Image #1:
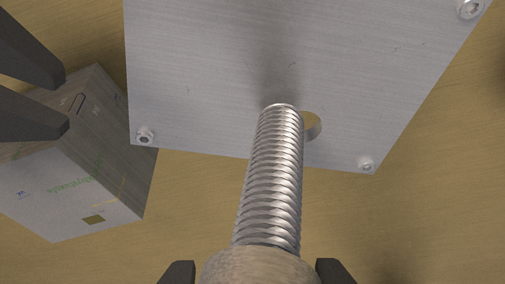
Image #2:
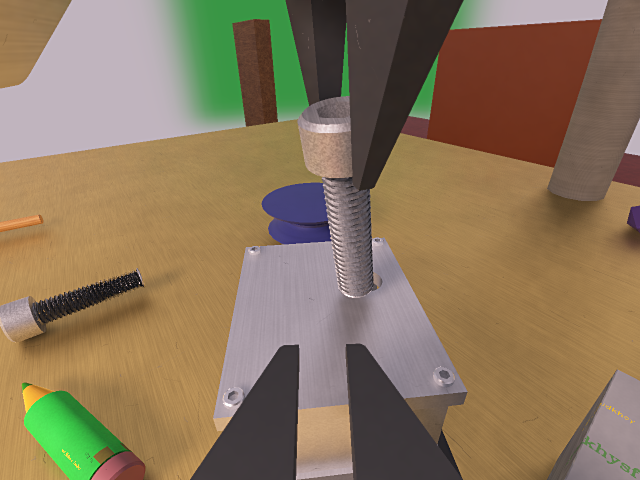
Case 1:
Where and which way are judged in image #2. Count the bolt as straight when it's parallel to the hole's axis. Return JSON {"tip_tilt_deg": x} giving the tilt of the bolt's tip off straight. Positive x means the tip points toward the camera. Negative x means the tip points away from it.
{"tip_tilt_deg": -11.4}

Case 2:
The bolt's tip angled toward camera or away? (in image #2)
away

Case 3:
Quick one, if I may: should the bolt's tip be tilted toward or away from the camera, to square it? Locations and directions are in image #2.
Toward

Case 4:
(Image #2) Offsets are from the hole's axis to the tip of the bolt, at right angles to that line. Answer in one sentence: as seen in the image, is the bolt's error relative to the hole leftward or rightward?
Its error is leftward.

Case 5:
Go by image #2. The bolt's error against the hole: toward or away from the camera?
Toward

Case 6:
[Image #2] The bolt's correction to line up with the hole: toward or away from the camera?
Away

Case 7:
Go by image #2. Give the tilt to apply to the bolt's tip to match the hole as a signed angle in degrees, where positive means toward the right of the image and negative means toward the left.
-4.9°

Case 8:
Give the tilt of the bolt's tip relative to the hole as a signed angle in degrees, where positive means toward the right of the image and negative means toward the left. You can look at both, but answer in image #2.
+4.9°

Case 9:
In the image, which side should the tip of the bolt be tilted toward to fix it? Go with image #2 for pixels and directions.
Left
